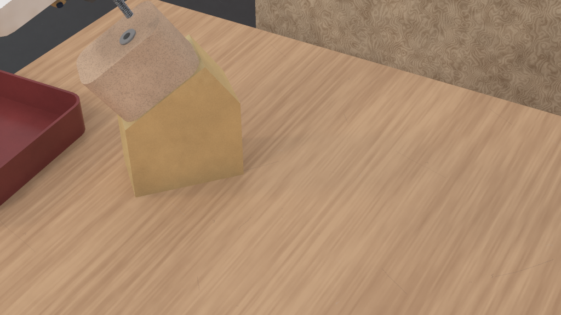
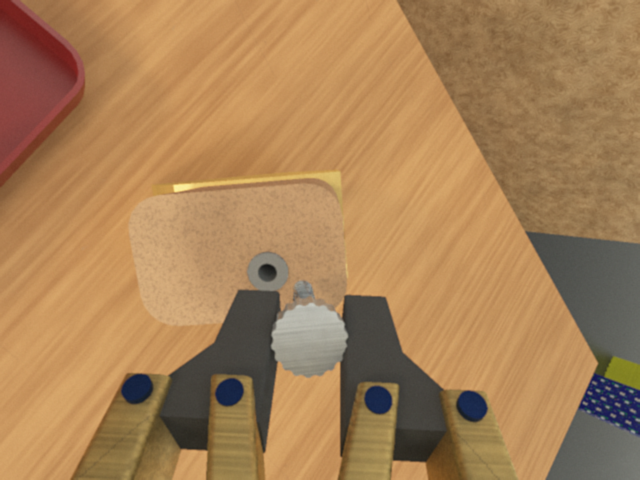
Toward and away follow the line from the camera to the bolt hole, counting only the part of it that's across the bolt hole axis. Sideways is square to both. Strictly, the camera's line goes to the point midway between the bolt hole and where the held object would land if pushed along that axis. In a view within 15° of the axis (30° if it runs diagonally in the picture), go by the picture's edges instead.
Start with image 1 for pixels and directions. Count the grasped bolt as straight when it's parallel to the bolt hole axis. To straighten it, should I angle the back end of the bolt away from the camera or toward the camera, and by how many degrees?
Toward the camera, 5 degrees

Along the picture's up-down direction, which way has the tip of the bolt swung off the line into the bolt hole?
Downward

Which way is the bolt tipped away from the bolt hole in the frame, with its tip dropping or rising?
dropping

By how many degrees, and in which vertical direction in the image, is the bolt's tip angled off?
7° down

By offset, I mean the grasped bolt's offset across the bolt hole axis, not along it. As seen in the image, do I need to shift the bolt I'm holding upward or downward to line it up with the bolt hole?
downward

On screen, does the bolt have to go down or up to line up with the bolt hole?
Down

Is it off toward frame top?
Yes

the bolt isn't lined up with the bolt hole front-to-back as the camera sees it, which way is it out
forward, toward the camera

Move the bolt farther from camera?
Yes

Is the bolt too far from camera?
No
